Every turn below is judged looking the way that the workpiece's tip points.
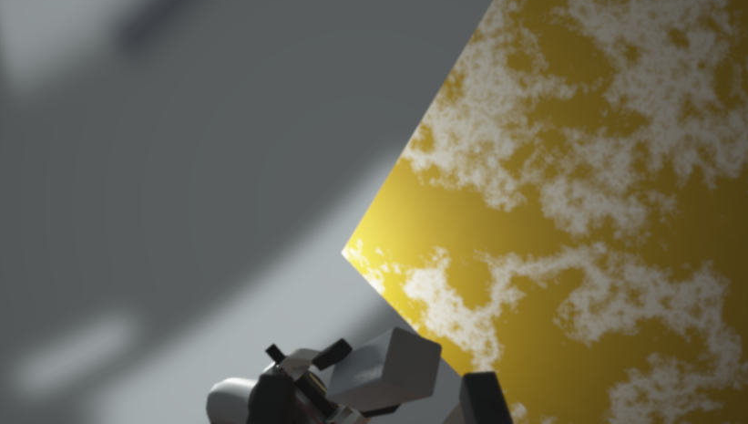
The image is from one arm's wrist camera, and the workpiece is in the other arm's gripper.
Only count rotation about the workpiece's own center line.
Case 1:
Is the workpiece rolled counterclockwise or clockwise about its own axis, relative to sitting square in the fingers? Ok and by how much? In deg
27.3 deg clockwise
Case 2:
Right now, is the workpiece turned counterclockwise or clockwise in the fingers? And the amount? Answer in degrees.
27.3 deg clockwise
